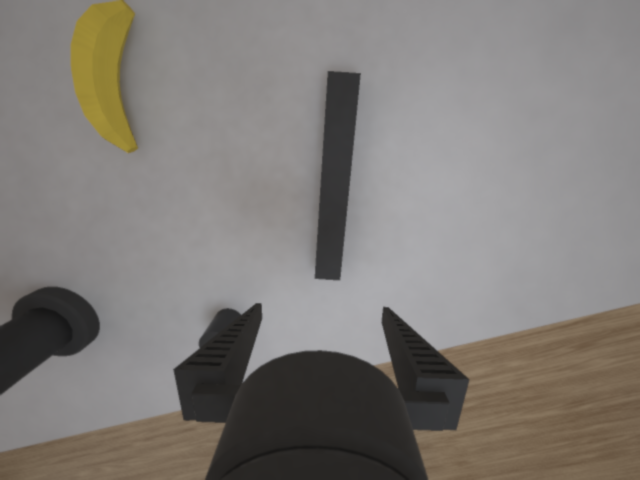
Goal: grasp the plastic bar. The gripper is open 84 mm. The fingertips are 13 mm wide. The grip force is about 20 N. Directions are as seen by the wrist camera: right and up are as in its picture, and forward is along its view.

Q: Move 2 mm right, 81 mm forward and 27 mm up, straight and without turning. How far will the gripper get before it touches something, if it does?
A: All the way

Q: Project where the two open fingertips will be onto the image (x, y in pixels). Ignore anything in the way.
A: [281, 262] and [365, 264]

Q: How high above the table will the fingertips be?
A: 34 mm

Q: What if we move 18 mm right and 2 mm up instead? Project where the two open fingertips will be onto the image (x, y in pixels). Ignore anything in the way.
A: [287, 308] and [407, 311]

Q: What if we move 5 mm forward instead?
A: [263, 309] and [380, 312]
